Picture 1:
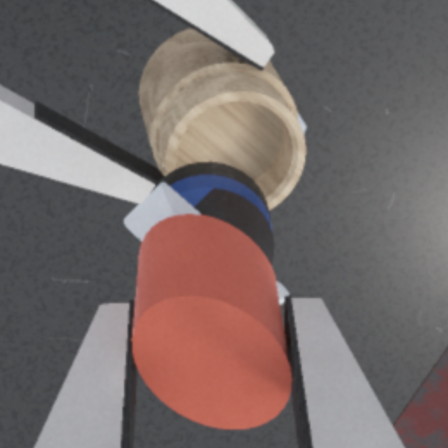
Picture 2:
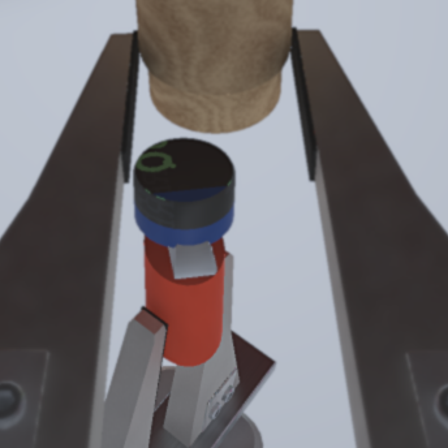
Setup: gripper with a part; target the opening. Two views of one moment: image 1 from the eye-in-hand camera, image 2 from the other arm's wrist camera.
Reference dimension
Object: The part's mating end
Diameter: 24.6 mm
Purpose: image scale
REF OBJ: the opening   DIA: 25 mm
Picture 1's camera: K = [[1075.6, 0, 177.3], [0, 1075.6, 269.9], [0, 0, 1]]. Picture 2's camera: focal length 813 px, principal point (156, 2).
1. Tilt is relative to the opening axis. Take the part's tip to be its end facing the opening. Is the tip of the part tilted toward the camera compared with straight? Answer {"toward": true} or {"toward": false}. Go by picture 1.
{"toward": false}
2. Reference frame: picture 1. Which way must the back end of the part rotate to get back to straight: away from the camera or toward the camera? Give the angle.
Away from the camera, 5.9°
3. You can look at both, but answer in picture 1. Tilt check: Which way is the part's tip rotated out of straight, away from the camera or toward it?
The tip is rotated 5.9° away from the camera.
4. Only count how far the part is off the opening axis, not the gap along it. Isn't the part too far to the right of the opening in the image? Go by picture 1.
No
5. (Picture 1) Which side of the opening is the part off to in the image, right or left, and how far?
Left, 10 mm
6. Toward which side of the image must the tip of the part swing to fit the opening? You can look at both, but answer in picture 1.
Left
